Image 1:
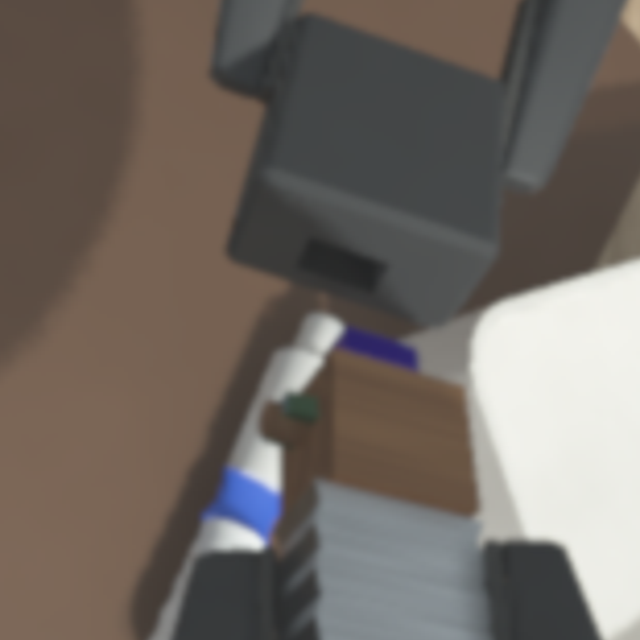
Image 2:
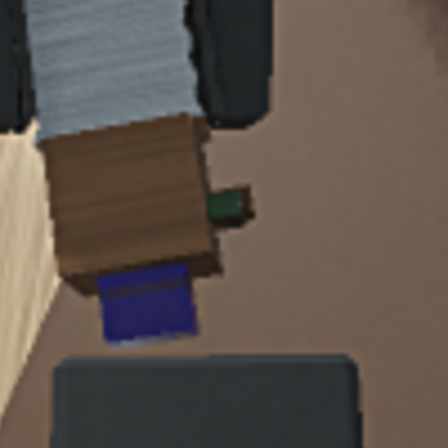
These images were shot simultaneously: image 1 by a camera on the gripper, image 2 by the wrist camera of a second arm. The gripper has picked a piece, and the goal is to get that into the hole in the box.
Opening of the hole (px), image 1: [342, 266]
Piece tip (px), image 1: [369, 349]
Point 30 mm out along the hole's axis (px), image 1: [297, 512]
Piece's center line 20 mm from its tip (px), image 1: [377, 509]
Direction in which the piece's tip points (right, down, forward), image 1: [-0.01, -0.68, 0.73]
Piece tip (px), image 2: [153, 340]
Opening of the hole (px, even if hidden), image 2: [215, 375]
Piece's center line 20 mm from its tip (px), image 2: [128, 158]
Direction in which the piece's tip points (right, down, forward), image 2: [0.15, 0.95, -0.28]
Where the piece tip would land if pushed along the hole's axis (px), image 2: [153, 388]
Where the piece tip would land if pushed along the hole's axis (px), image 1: [374, 314]

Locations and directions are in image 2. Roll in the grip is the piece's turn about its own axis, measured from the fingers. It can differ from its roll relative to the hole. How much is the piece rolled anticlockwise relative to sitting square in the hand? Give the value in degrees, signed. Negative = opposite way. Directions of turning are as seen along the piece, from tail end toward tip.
-28

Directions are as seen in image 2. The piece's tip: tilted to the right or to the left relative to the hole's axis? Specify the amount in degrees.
8° right

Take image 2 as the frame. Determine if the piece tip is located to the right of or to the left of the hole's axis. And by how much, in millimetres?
6.2 mm left

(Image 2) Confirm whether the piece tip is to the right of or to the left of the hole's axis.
Left

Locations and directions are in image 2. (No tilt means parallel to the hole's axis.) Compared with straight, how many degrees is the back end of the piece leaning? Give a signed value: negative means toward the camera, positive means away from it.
-5°

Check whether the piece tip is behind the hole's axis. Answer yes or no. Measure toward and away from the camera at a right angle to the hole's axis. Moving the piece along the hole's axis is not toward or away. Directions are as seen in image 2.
Yes

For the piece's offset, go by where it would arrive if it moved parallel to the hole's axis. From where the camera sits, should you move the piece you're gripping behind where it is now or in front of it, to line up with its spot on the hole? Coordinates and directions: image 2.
In front

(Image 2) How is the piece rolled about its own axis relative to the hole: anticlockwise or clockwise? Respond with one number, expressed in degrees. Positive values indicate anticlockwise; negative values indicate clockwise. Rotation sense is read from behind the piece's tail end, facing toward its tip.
-7

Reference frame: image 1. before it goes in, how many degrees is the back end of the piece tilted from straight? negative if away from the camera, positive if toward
+3°

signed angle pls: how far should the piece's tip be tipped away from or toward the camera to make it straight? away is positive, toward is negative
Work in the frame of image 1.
-3°
